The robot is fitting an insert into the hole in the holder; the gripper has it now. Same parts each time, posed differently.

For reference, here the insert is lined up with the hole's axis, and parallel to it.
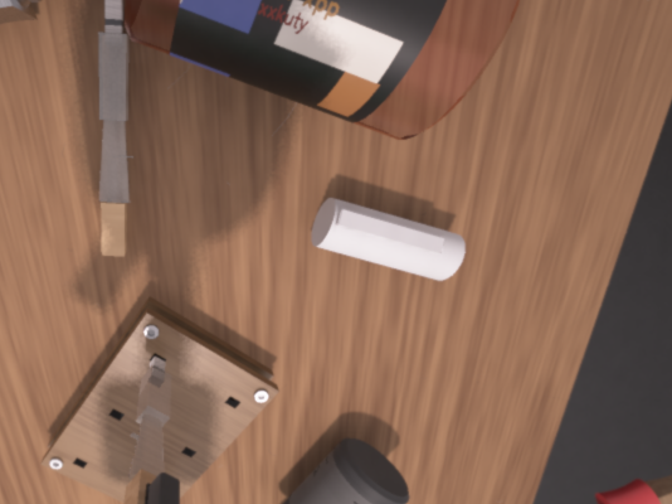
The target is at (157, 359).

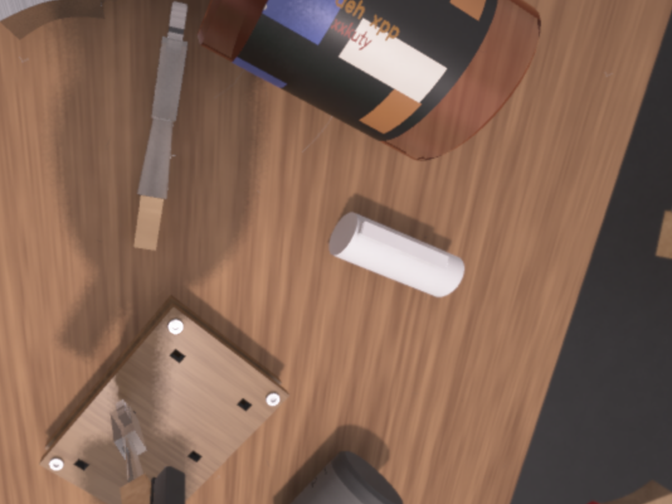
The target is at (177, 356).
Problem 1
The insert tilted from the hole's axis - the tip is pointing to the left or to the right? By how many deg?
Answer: 7° left
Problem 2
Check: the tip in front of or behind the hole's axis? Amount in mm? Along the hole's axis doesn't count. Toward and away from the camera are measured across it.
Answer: 19.9 mm behind
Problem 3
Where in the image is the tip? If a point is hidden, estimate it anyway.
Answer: (122, 405)
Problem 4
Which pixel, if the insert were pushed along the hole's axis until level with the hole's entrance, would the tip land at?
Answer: (122, 401)

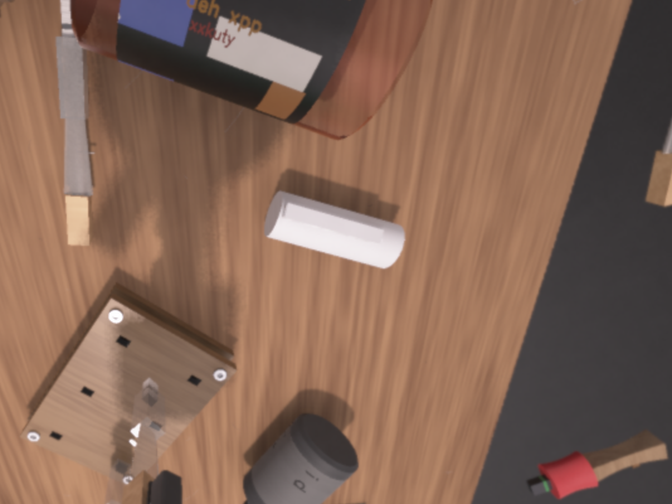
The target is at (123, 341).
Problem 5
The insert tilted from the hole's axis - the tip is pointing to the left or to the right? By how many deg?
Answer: 0°
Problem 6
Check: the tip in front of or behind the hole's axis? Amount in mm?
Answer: 6.5 mm behind
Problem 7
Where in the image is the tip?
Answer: (150, 383)
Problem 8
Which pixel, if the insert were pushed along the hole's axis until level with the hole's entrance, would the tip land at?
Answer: (153, 358)

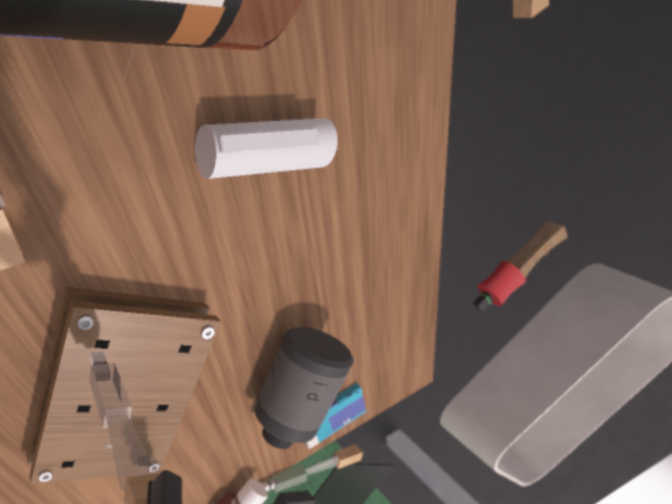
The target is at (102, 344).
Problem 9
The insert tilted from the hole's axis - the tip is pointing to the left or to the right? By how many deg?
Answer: 2° right
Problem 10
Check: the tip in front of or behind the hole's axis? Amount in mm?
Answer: 0.3 mm behind
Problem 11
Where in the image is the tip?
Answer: (96, 355)
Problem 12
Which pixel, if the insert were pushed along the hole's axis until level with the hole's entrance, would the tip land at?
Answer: (93, 348)

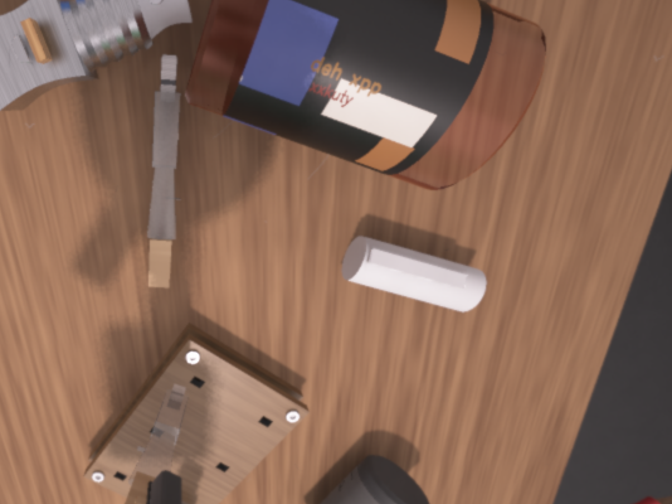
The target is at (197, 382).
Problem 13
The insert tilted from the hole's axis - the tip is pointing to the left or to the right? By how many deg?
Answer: 7° right
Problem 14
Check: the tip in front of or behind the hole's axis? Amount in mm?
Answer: 4.1 mm in front
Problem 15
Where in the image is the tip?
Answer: (179, 388)
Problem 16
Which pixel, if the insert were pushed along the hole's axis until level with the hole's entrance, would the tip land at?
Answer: (179, 374)

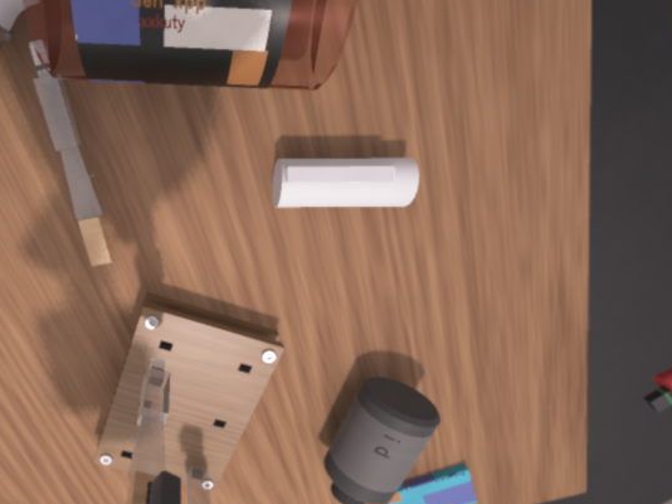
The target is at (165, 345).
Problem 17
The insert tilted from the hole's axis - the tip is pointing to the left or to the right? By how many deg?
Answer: 0°
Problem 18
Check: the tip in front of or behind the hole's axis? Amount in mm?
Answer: 3.3 mm in front
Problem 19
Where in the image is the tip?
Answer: (157, 361)
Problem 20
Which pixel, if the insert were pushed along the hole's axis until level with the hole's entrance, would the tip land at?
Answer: (159, 338)

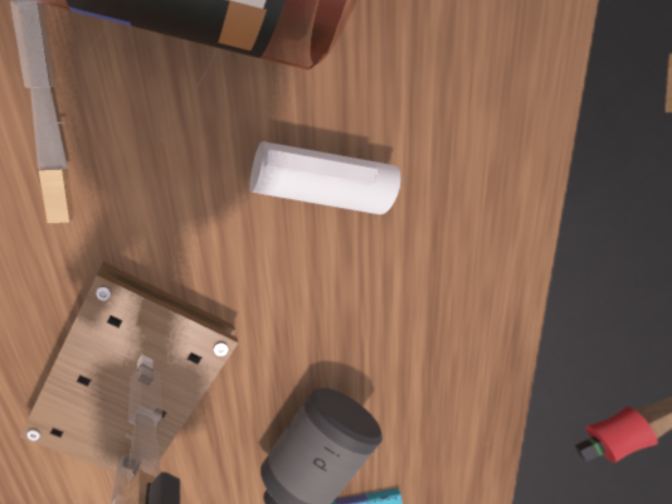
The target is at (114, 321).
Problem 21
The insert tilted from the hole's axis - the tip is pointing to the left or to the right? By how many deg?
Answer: 4° left
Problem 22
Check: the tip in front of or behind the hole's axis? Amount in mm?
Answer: 7.6 mm behind
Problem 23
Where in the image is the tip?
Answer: (145, 359)
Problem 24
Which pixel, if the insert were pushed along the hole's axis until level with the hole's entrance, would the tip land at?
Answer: (147, 344)
